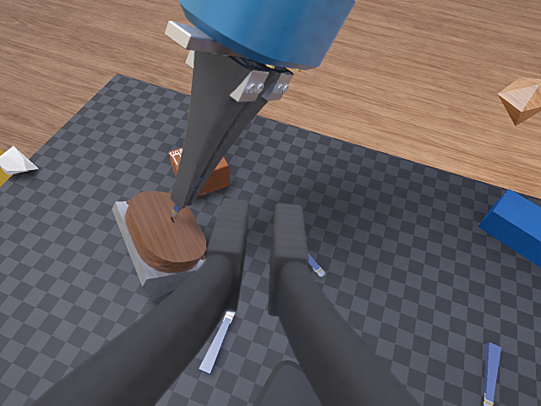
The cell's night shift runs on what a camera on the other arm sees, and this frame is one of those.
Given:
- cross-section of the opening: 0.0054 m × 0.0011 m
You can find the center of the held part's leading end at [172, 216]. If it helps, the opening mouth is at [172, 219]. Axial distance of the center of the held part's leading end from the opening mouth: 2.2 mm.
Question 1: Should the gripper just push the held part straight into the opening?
Not yet. Turn the held part 24° clockwise, as seen from its back end. Shift the held part 0.9 mm right and 1.2 mm toward the camera. Then guide it straight in.
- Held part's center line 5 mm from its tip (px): [175, 211]
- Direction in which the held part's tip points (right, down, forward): [-0.51, 0.70, 0.51]
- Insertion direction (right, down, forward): [-0.51, 0.70, 0.51]
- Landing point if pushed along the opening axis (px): [171, 218]
